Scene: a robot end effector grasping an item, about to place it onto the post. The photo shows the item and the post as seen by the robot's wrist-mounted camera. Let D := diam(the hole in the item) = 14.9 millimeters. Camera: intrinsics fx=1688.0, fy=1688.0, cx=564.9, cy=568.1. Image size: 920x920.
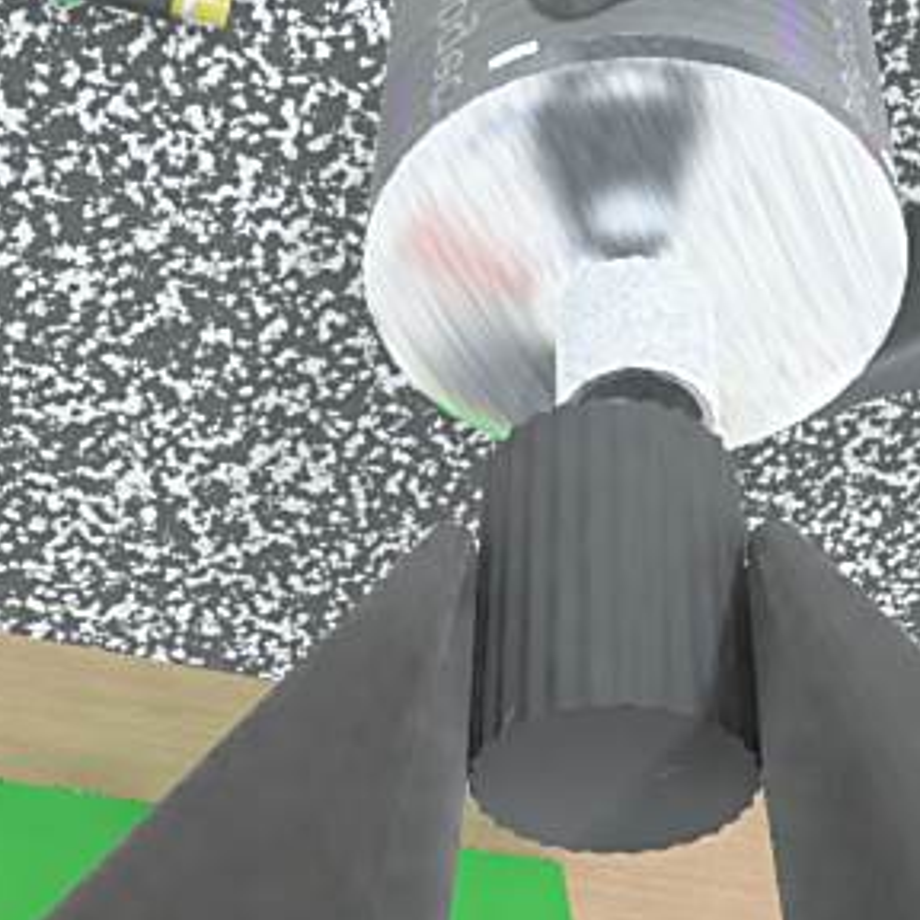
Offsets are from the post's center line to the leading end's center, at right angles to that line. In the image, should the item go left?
No

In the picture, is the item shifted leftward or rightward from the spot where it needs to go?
It's shifted leftward.

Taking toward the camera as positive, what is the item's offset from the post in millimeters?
4 mm

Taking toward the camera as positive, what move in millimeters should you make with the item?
-4 mm

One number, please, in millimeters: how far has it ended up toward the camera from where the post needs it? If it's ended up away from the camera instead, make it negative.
+4 mm
